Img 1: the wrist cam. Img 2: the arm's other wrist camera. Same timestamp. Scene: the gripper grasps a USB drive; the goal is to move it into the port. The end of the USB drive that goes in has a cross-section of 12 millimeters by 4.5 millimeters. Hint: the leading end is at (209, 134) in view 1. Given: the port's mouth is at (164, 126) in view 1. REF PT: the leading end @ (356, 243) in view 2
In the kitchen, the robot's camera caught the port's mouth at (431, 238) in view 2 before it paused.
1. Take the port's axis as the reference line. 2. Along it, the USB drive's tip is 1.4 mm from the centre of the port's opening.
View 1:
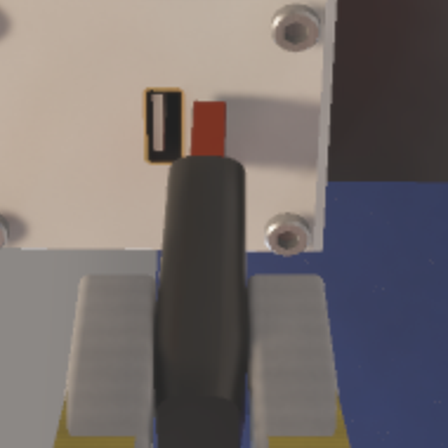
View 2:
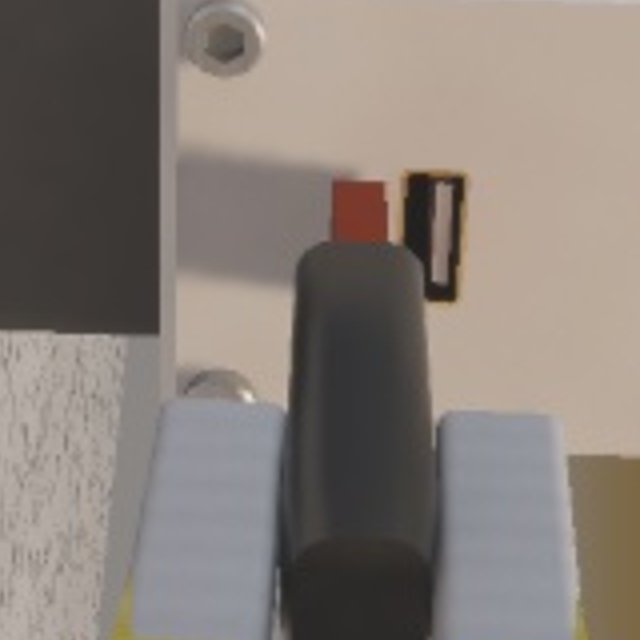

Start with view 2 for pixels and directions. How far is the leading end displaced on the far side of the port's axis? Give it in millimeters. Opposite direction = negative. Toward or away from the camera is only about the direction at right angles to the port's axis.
-0.4

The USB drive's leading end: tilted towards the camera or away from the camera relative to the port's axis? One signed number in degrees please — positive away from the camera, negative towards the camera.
2.4

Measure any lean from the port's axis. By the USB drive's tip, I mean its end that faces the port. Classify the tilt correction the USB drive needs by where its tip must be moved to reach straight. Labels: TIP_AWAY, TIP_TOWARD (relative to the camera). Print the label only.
TIP_TOWARD

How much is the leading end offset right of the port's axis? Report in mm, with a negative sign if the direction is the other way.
-6.3

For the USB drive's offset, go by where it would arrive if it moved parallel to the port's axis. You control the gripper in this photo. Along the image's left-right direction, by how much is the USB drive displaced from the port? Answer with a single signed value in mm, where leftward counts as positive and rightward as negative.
+6.3 mm
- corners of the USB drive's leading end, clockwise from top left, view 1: (193, 99), (226, 100), (225, 167), (193, 167)
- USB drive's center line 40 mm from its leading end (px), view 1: (200, 386)
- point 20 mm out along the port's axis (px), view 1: (156, 229)
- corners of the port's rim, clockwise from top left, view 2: (406, 172), (464, 175), (456, 302), (399, 300)
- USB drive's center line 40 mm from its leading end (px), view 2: (357, 561)
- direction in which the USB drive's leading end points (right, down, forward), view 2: [-0.02, -0.30, 0.95]
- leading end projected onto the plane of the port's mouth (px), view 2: (357, 234)
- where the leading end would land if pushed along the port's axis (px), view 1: (209, 127)
